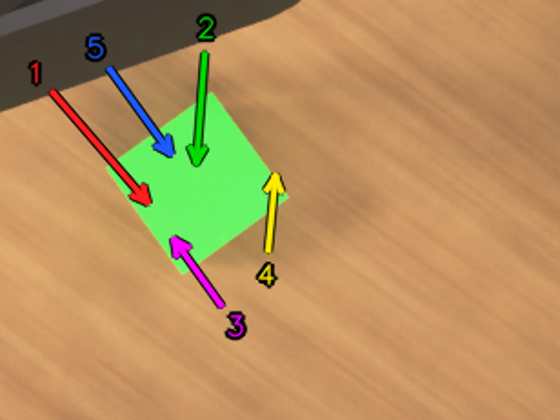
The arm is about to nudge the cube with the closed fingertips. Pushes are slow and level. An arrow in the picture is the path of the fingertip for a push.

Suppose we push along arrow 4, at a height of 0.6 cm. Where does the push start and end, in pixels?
From (268, 250) to (275, 176)

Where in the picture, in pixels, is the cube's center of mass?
(196, 183)

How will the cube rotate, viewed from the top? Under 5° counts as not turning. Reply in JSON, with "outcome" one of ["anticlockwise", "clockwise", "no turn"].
{"outcome": "anticlockwise"}
